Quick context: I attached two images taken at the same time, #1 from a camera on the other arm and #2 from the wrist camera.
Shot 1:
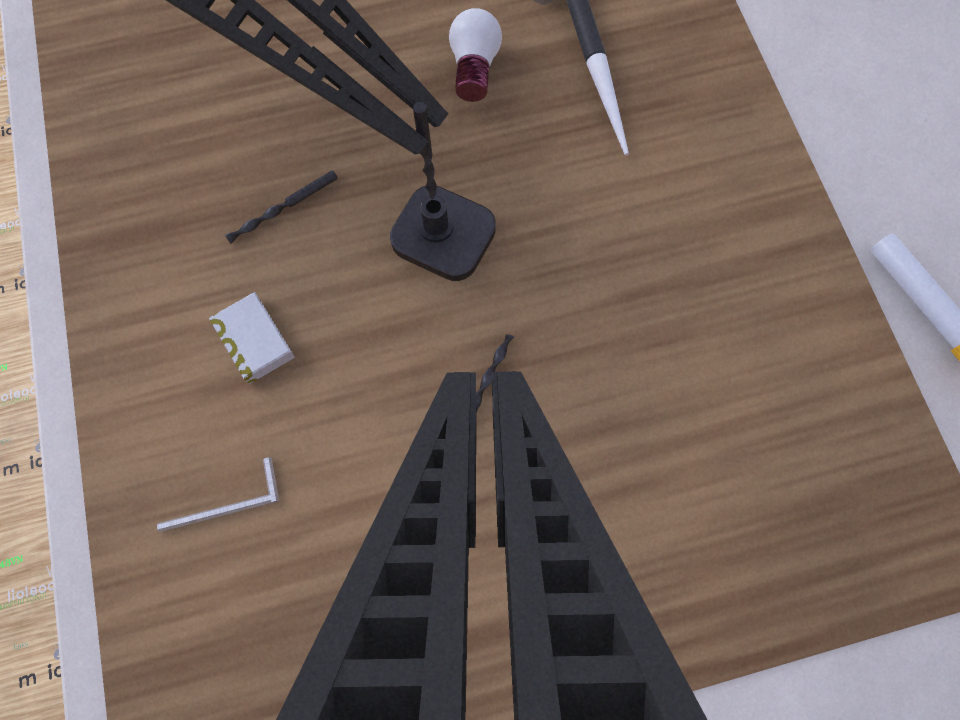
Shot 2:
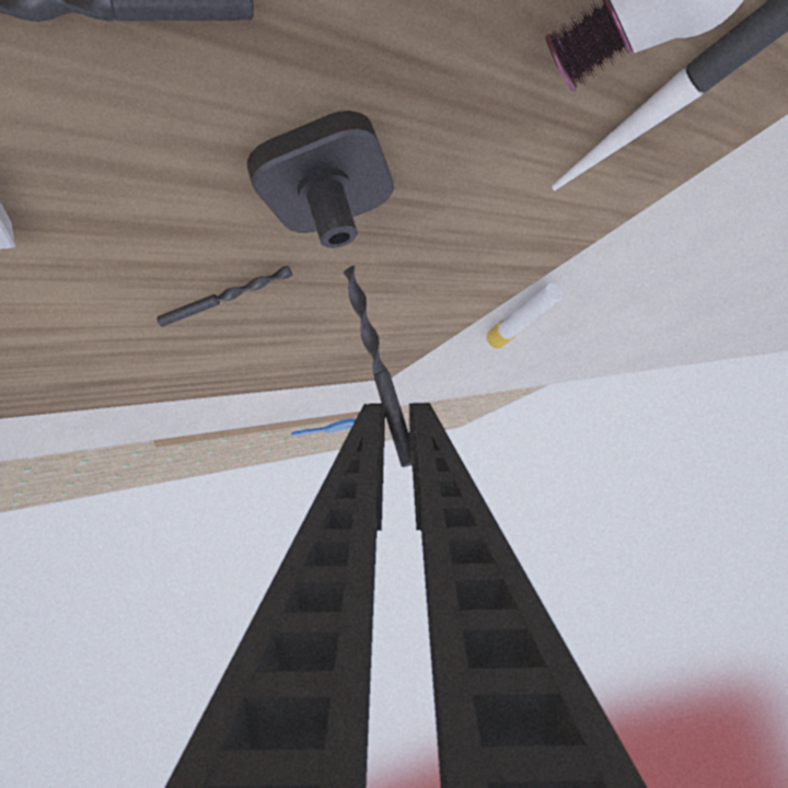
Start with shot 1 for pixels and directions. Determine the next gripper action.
It's lined up and straight, so slide it straight in.
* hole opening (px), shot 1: (433, 206)
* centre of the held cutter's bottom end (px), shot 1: (431, 194)
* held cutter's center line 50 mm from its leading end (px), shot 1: (420, 111)
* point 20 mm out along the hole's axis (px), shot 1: (429, 178)
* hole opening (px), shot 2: (339, 238)
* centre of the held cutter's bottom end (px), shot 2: (348, 269)
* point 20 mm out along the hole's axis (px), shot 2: (360, 308)
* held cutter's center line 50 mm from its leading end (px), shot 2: (406, 456)
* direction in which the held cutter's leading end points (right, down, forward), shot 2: [-0.29, -0.93, 0.22]
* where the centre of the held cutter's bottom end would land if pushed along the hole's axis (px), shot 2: (339, 238)
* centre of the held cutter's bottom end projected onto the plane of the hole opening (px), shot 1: (433, 206)
